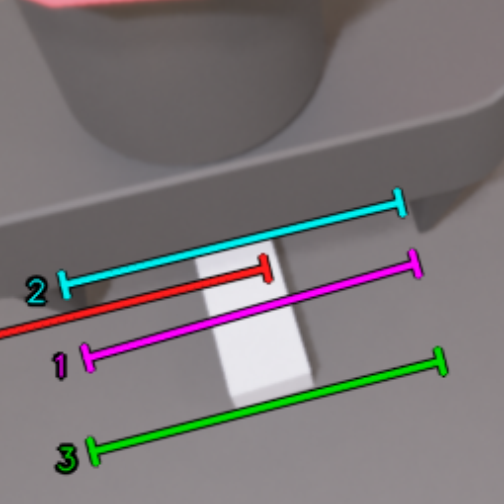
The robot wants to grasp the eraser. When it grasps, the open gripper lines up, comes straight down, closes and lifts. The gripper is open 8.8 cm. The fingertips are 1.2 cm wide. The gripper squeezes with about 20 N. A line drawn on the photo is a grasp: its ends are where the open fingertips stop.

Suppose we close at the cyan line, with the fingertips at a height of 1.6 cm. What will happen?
The fingers miss it, and close on air.
